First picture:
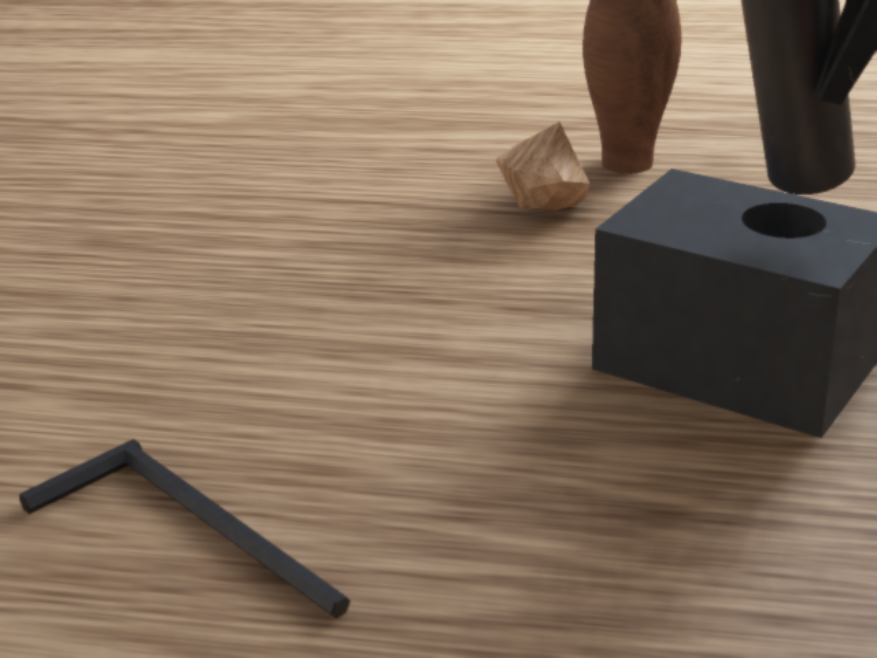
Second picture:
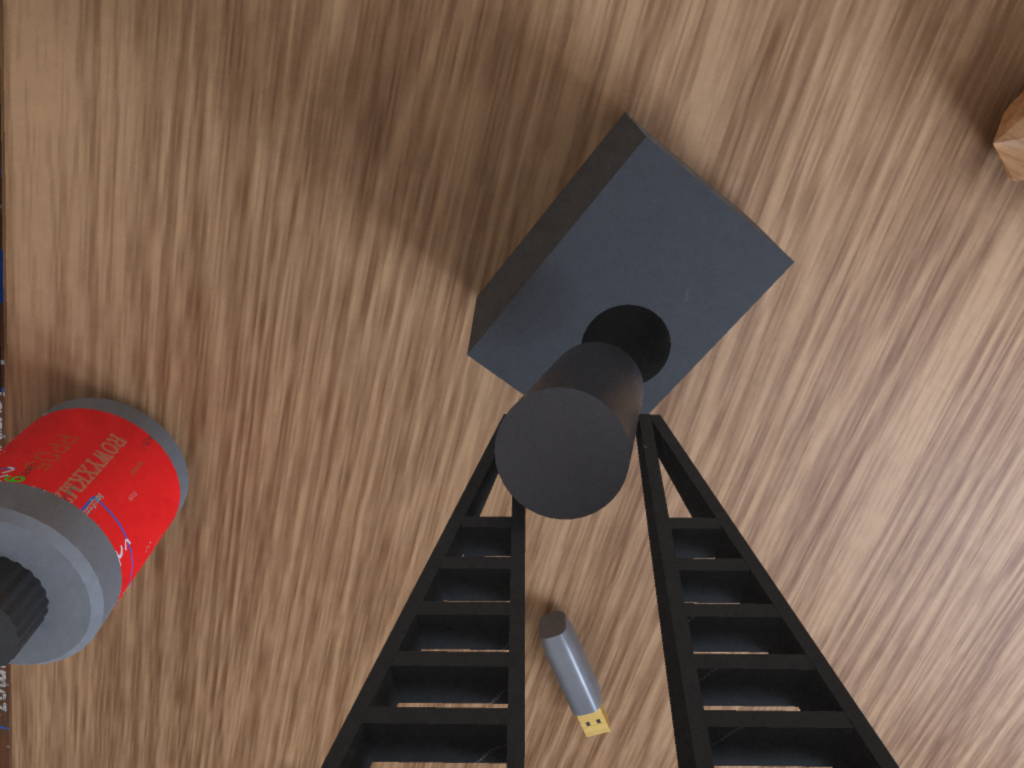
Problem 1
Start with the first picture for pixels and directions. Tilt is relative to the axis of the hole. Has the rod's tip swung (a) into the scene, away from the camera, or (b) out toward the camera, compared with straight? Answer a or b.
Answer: a
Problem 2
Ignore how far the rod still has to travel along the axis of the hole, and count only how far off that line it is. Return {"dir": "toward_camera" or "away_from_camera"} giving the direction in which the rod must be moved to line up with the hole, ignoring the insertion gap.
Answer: {"dir": "away_from_camera"}
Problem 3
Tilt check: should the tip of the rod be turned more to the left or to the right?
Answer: left
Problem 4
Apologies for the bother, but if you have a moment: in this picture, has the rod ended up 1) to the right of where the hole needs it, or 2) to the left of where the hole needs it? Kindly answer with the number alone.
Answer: 1
